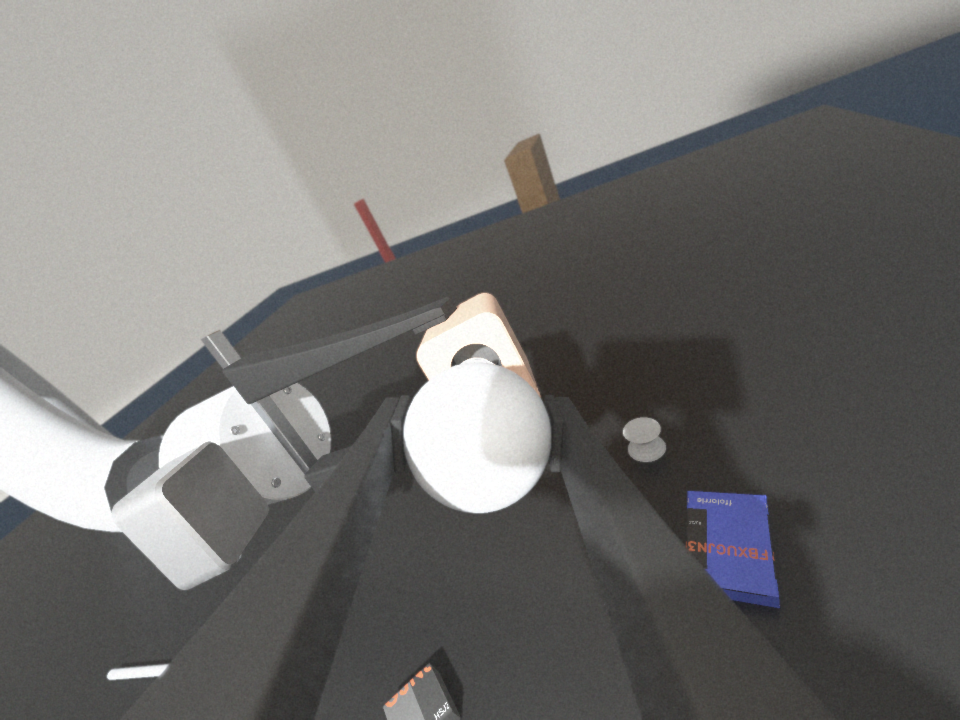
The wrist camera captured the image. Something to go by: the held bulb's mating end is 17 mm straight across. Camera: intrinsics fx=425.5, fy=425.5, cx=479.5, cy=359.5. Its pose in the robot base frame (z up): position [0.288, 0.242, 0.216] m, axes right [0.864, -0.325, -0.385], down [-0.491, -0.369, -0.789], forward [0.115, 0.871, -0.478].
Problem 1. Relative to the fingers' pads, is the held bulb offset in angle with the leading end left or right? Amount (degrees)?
0 degrees
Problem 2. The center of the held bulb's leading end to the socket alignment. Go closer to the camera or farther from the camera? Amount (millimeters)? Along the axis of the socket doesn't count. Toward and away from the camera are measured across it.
1.6 mm closer
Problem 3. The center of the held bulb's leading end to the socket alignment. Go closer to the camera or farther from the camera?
closer
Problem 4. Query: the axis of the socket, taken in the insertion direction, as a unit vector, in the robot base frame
[0.26, 0.94, -0.20]
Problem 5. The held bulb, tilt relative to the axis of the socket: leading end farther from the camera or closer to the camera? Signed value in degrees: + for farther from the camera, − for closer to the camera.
0
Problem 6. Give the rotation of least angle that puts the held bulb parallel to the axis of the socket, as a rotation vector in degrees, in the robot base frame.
[0, 0, 0]
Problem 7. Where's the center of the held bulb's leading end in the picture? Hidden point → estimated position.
(477, 379)
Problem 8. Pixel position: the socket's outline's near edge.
(476, 343)
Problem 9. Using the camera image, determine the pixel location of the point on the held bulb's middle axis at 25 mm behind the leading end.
(477, 412)
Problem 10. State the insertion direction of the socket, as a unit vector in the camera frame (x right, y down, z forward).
[-0.01, -0.32, 0.95]
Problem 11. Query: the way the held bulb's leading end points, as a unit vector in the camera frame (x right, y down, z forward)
[-0.01, -0.32, 0.95]
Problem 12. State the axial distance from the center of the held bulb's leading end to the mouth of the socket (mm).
7.4
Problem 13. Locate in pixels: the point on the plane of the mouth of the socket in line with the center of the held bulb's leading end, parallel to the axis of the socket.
(477, 372)
